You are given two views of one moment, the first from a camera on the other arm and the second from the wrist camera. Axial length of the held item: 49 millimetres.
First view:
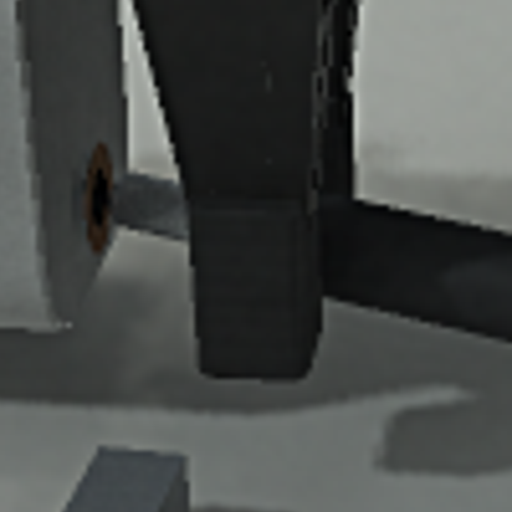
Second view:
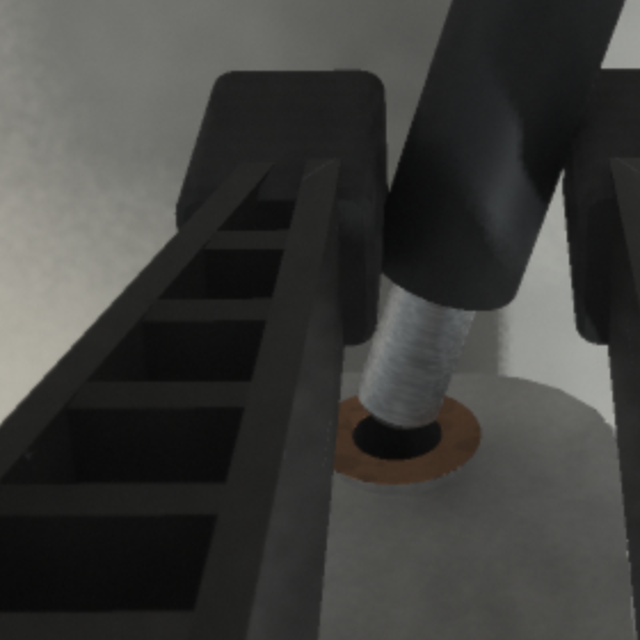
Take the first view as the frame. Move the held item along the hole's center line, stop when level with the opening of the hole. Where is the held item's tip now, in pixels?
(99, 196)

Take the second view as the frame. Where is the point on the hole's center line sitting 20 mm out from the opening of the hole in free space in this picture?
(389, 159)

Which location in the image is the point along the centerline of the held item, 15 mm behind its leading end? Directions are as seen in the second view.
(463, 213)

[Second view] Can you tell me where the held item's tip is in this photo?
(394, 411)

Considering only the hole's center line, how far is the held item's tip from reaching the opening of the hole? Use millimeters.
1.9 mm

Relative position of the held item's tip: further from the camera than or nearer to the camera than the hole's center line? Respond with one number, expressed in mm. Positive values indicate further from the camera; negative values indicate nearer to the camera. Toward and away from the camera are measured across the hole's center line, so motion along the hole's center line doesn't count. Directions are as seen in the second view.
0.0

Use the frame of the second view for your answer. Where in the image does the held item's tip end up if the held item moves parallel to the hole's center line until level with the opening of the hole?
(395, 435)

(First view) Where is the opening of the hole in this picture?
(99, 198)

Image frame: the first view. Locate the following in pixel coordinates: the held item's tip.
(118, 197)

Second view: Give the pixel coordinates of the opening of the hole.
(397, 434)

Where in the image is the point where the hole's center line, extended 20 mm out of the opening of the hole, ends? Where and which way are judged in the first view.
(304, 205)

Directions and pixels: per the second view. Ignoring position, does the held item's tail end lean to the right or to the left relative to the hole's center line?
right

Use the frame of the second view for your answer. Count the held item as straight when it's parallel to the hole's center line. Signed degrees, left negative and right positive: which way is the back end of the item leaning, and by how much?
+18°

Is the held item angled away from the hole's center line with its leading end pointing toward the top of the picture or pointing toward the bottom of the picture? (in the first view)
up

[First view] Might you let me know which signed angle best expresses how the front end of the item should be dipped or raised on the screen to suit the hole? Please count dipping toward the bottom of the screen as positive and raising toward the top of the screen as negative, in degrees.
+9°
